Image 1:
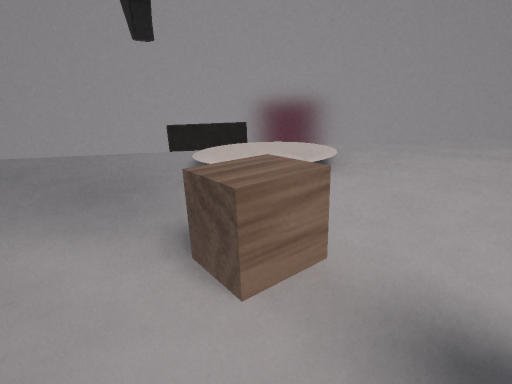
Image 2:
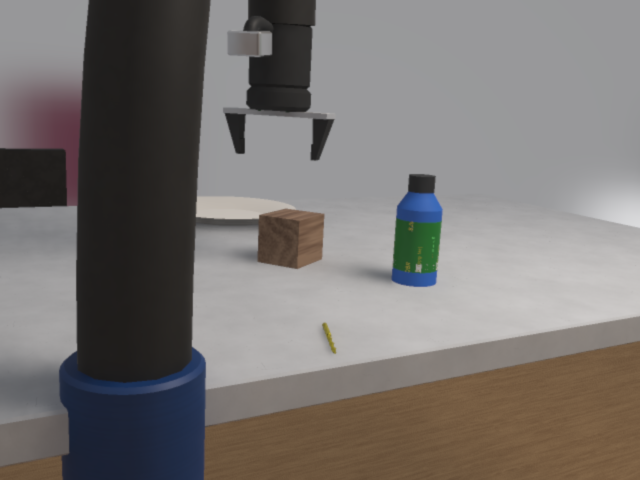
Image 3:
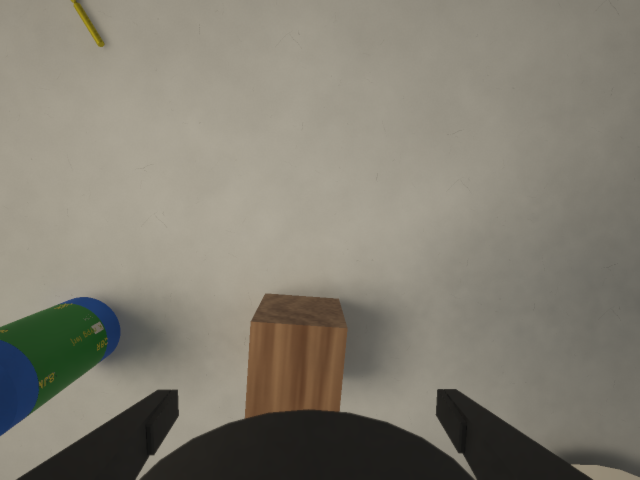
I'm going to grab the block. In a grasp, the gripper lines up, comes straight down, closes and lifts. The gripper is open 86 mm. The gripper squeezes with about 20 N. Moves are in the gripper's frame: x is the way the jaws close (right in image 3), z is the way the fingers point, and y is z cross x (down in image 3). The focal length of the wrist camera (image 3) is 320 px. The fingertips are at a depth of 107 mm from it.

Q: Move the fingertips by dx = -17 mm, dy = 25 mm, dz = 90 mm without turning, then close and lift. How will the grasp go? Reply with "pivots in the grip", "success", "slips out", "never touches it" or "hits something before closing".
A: success

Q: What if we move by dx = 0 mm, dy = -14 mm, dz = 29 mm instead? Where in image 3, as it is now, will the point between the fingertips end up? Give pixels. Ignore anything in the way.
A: (309, 328)

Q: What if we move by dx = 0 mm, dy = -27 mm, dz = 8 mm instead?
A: (310, 315)
